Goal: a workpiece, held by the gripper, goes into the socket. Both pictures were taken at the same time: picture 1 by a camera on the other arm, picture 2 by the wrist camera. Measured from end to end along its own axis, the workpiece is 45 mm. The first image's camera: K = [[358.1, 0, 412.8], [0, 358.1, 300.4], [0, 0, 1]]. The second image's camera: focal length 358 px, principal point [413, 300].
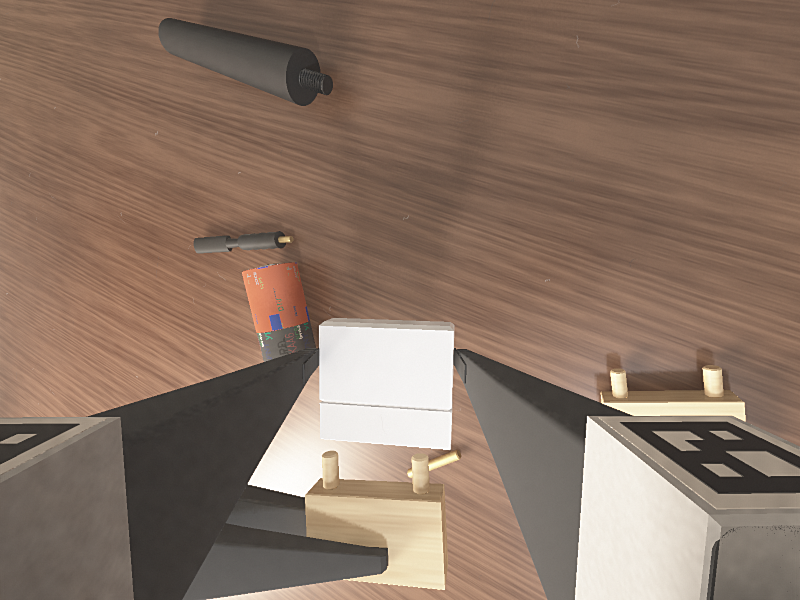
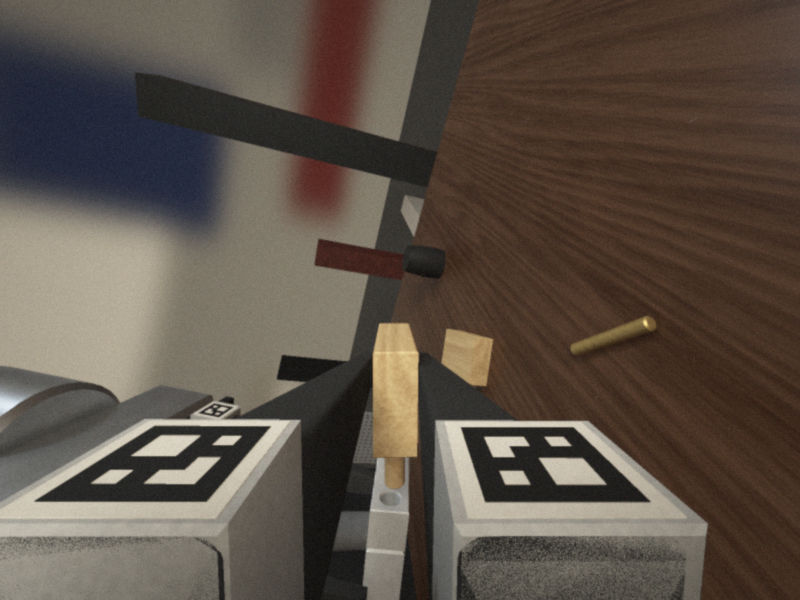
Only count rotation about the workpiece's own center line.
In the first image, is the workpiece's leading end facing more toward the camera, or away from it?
toward

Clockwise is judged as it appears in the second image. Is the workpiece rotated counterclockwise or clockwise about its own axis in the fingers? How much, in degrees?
3° counterclockwise
